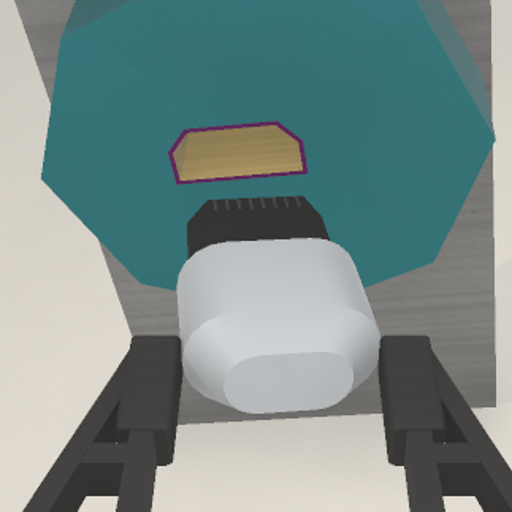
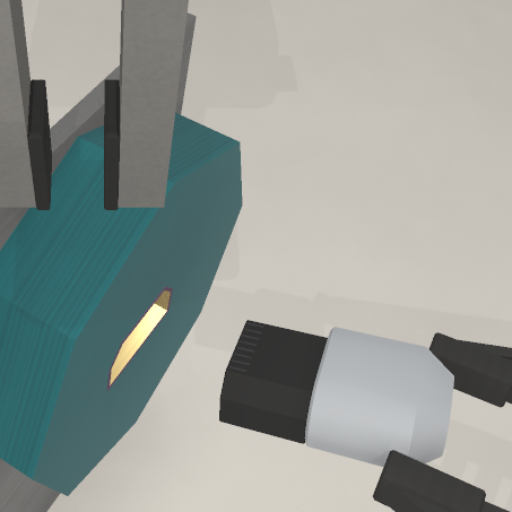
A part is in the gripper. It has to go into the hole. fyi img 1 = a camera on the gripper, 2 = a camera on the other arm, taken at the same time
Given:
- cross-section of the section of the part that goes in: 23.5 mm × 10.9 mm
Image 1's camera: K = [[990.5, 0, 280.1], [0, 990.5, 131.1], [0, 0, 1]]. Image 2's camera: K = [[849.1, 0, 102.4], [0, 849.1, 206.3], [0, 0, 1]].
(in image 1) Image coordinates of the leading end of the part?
(254, 224)
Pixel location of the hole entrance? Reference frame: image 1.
(236, 152)
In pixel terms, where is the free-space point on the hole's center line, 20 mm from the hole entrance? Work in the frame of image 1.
(228, 225)
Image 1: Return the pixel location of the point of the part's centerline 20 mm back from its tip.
(269, 290)
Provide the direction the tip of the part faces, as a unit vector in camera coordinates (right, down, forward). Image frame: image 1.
[-0.13, -0.43, 0.89]
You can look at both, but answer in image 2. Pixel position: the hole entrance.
(141, 332)
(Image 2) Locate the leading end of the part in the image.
(235, 363)
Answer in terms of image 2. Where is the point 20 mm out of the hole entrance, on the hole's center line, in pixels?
(223, 378)
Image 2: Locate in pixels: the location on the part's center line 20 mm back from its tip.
(331, 387)
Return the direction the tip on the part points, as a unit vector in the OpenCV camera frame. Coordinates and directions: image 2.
[-0.92, -0.17, 0.35]
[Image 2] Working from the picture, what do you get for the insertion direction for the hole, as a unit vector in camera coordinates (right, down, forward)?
[-0.83, -0.43, 0.34]
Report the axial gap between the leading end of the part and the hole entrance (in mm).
20.3
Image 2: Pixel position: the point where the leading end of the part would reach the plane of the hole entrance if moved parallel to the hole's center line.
(153, 317)
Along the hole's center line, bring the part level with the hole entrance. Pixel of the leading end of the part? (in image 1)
(260, 151)
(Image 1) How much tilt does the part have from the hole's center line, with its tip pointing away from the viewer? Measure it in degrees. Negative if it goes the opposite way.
+13
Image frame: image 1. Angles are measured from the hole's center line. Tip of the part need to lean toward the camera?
Yes
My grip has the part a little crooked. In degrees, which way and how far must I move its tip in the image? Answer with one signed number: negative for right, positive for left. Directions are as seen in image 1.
-8°
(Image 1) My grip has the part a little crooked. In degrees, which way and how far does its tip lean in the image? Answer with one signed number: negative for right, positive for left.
8°
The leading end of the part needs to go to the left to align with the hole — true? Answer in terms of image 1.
yes
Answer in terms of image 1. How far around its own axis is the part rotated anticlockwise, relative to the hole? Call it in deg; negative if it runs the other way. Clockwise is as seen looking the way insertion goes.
-10
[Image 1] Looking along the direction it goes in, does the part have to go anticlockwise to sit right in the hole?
Yes
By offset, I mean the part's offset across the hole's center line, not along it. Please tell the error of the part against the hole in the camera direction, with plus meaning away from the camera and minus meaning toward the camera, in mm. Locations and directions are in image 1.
-1.0 mm
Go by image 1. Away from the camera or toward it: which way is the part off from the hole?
toward
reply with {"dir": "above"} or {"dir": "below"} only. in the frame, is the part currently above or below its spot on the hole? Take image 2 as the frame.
{"dir": "above"}
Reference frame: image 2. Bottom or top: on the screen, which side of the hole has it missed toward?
top
